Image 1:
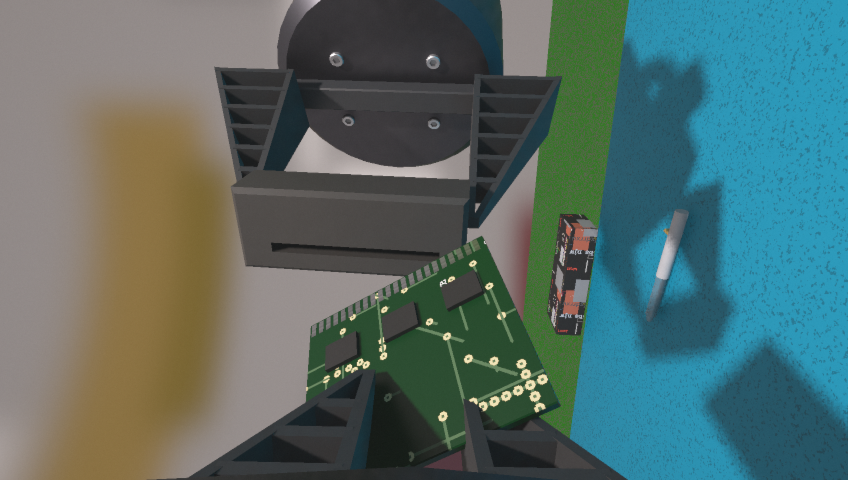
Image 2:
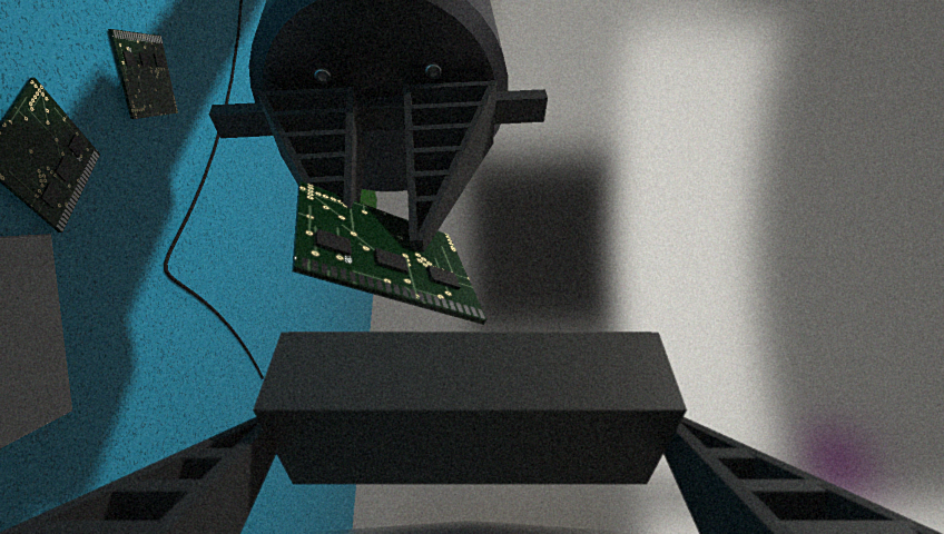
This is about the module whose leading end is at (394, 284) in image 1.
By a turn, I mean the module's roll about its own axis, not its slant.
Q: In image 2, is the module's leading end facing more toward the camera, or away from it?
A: toward
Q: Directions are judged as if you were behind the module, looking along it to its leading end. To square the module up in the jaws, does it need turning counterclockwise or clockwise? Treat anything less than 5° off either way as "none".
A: clockwise
